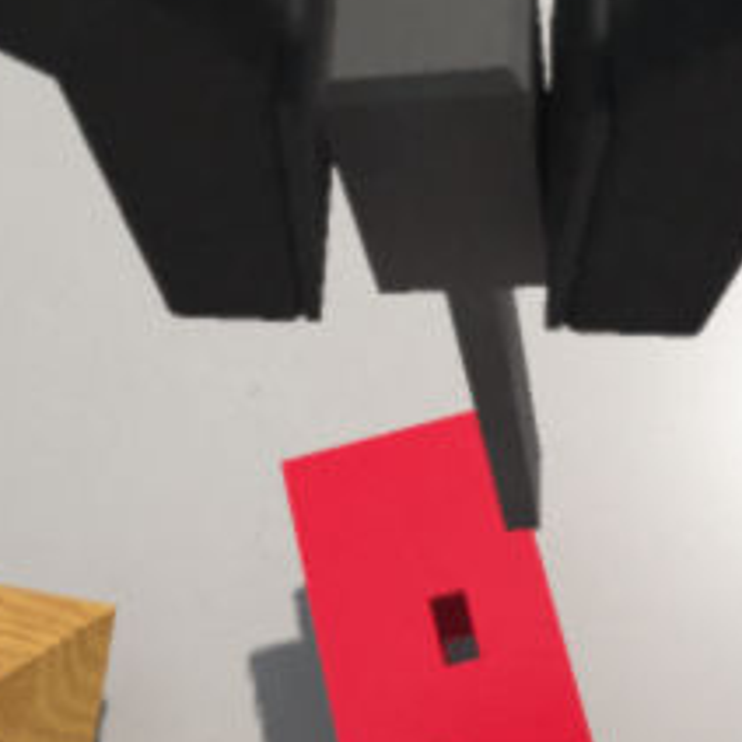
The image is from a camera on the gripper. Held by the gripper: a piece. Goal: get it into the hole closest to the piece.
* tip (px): (523, 493)
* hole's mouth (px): (453, 627)
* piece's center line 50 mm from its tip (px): (467, 220)
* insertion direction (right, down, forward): [0.17, 0.35, 0.92]
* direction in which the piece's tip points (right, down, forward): [0.19, 0.34, 0.92]
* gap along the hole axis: 38.3 mm
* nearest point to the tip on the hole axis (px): (414, 520)
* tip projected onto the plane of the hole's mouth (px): (541, 606)
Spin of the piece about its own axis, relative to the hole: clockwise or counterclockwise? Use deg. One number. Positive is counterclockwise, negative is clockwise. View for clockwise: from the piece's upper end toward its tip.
-15
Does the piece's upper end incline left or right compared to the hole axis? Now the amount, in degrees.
left, 1 degree
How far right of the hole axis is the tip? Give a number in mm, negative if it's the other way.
11.8
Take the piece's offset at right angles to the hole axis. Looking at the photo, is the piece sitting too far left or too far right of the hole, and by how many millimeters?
Too far right, 11.8 mm
